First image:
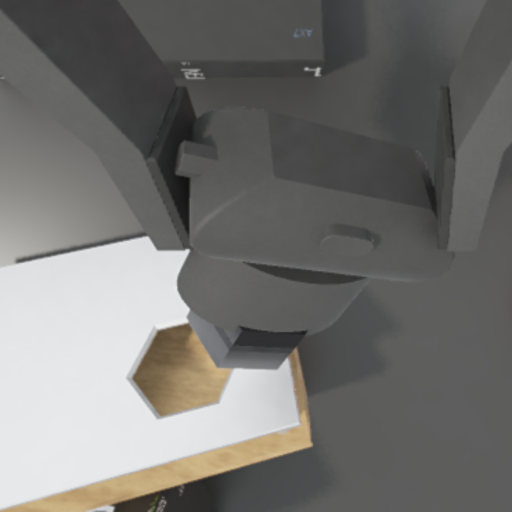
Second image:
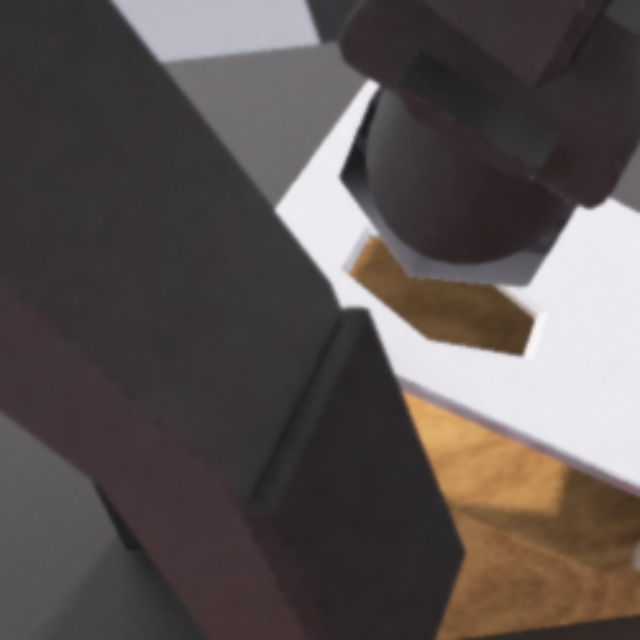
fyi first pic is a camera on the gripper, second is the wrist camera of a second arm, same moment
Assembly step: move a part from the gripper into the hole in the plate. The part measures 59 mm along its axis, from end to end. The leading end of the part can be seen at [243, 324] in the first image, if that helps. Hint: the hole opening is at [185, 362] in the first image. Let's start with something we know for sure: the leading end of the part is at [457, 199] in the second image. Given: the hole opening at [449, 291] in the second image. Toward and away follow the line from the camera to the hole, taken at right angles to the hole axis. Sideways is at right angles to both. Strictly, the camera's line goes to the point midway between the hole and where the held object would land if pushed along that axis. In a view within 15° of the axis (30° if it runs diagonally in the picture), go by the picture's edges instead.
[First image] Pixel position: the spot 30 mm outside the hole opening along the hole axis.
[151, 313]

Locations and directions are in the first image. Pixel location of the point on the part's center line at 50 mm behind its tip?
[331, 192]

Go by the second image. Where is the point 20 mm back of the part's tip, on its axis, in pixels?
[504, 109]

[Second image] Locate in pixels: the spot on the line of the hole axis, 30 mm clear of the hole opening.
[538, 111]

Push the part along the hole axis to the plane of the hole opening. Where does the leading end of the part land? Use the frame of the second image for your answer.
[390, 338]

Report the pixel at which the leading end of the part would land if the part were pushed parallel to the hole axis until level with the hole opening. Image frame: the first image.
[258, 358]

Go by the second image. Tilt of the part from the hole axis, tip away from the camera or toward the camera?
away

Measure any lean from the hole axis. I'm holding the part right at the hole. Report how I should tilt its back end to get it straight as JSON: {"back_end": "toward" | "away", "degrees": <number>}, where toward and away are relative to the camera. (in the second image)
{"back_end": "away", "degrees": 30}

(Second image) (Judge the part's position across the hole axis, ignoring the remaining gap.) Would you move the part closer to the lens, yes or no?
No

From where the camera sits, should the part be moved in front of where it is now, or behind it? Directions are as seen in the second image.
behind

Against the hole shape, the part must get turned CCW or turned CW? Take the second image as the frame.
CCW
